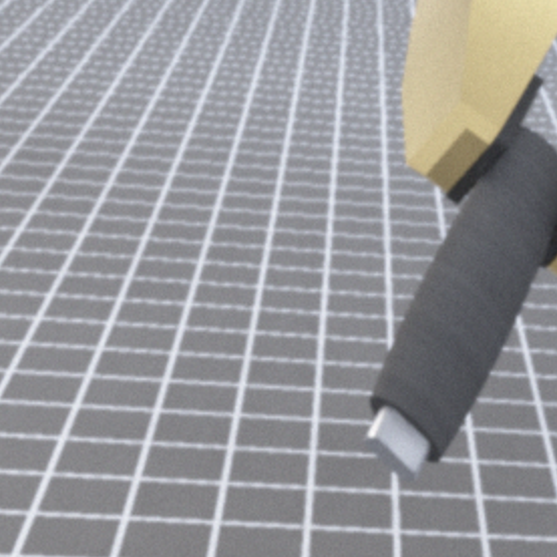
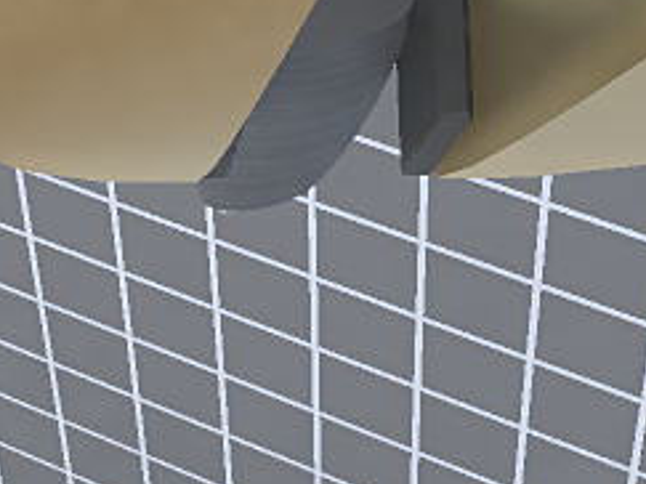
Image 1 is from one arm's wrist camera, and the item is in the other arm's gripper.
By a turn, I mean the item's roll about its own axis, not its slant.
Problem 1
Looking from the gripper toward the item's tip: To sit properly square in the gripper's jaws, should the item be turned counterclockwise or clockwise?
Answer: Clockwise
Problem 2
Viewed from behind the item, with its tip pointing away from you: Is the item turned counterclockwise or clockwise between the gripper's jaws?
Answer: Counterclockwise
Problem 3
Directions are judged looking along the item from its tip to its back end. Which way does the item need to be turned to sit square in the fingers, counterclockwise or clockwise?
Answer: Counterclockwise
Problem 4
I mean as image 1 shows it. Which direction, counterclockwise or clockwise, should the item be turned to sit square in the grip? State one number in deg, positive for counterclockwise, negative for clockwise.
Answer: 11
